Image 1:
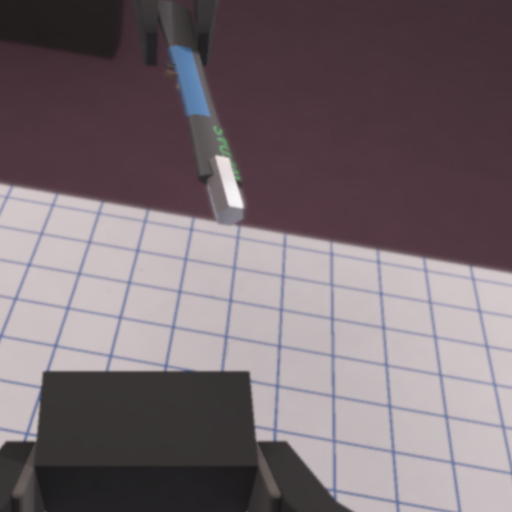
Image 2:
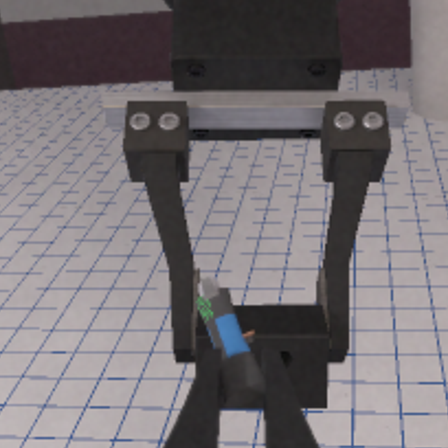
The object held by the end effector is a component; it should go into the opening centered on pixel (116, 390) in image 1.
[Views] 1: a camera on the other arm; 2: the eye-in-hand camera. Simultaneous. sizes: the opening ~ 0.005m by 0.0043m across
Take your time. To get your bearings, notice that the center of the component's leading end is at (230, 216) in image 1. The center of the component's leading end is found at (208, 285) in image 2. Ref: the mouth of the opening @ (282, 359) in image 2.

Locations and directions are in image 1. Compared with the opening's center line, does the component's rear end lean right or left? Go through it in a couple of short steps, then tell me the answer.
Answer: Tip at (230, 216)
30 mm back along its center line: (189, 72)
If it were straight, that would be at (218, 84)
The difference has a component of 29.4 px left
At about 6.33 px/mm, that's 29.4 / 6.33 = 4.6 mm
Its rear end leans asin(4.6 / 30) = 9° that way, so its tip points right
Answer: left
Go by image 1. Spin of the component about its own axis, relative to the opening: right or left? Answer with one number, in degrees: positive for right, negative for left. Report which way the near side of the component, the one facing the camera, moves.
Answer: 22
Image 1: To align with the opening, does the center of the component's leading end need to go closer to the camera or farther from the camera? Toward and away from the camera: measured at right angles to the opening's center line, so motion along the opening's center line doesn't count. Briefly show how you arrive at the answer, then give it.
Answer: Image 1: tip at (230, 216), opening at (116, 390)
Image 2: tip at (208, 285), opening at (282, 359)
Let g be the gap along the axis, d the offset away from image 1's camera, and s the offset to the right in image 1
s ≈ 17.1 mm
In image 1 it looks 24.3 mm out along the axis: 0.83 g - 0.55 d + 0.05 s = 24.3
In image 2 it looks -16.0 mm out along the axis: 0.51 g + 0.85 d - 0.14 s = -16.0
Solving: g = 12.6 mm, d = -23.6 mm
Answer: farther
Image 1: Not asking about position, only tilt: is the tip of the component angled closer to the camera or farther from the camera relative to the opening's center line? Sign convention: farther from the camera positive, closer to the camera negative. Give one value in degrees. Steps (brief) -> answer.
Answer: Tip at (230, 216)
30 mm back along its center line: (189, 72)
If it were straight, that would be at (218, 84)
The difference has a component of 15.4 px closer to the camera
At about 5.55 px/mm, that's 15.4 / 5.55 = 2.8 mm
Its rear end leans asin(2.8 / 30) = 5° that way, so its tip points farther from the camera
Answer: 5
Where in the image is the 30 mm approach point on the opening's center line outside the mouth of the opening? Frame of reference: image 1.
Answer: (120, 248)
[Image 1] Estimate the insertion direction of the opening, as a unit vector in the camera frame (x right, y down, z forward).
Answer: [0.00, 0.81, -0.58]
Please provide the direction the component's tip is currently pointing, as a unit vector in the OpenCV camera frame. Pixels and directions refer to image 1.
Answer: [0.16, 0.85, -0.50]
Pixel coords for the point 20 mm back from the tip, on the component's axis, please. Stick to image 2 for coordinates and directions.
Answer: (222, 323)
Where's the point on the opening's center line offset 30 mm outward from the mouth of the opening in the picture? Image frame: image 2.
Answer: (292, 441)
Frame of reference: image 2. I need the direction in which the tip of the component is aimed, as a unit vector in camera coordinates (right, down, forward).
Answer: [-0.17, -0.20, 0.96]
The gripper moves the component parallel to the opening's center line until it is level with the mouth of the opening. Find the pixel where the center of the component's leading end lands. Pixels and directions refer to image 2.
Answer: (210, 261)
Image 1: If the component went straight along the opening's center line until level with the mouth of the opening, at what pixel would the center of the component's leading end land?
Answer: (236, 286)
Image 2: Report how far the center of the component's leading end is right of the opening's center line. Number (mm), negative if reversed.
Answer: -15.4
